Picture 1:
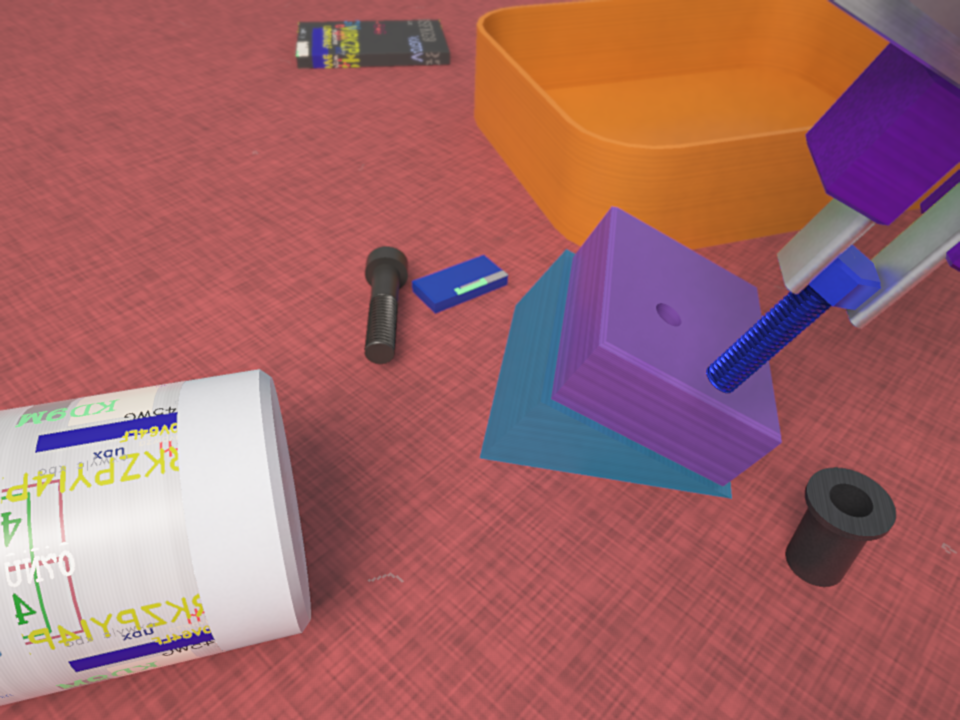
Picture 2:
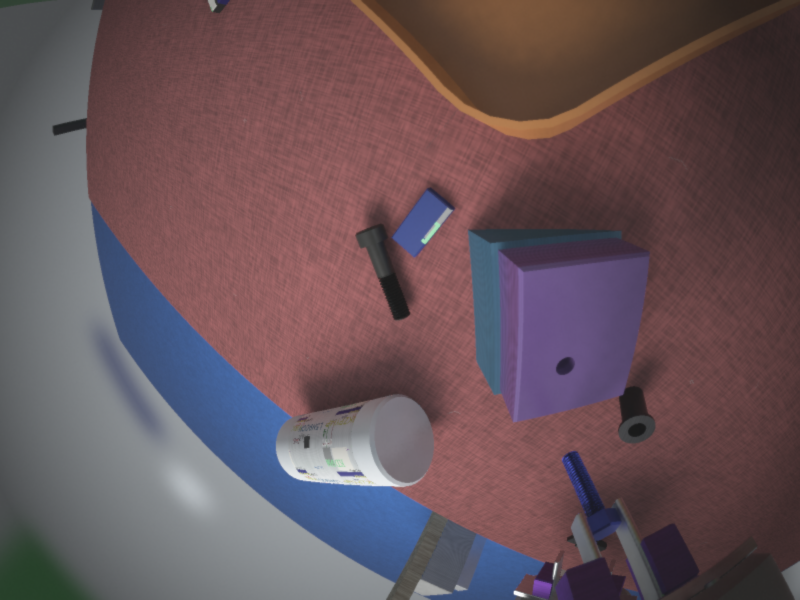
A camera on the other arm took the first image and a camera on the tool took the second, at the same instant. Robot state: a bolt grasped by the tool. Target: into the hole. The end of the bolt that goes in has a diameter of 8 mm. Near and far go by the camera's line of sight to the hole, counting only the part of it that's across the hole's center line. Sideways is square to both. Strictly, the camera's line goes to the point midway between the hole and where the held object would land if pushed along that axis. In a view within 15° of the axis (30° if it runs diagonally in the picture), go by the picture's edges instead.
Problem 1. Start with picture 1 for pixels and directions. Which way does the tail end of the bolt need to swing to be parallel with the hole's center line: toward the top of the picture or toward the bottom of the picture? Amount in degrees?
0°

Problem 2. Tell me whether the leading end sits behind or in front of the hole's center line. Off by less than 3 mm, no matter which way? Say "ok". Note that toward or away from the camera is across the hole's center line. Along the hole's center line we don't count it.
in front

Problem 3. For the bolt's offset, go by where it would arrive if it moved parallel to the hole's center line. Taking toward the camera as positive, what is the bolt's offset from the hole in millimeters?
33 mm

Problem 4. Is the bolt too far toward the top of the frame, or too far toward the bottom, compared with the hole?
Too far toward the bottom

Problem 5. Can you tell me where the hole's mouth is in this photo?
[668, 314]

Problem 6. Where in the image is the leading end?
[719, 380]

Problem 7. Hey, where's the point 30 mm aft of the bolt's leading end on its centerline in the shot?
[818, 291]

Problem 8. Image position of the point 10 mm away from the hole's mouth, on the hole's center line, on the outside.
[691, 290]

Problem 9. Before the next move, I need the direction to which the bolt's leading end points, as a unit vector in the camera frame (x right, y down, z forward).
[-0.45, 0.61, 0.66]

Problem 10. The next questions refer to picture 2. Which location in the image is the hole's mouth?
[565, 366]

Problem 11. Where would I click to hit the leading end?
[569, 456]

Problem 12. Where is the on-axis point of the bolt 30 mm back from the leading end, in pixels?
[596, 513]

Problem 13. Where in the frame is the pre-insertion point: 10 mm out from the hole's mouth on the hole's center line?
[576, 381]

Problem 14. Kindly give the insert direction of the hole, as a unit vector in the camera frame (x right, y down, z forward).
[0.00, -0.38, 0.92]

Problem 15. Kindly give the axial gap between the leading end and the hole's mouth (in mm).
15 mm

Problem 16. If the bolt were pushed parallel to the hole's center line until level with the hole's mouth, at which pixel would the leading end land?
[557, 432]

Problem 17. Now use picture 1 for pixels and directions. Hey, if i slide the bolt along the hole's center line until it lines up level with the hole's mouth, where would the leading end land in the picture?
[677, 417]

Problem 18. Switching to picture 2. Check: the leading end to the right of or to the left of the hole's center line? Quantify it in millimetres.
left, 17 mm

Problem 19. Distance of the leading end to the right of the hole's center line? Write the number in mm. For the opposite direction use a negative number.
-17
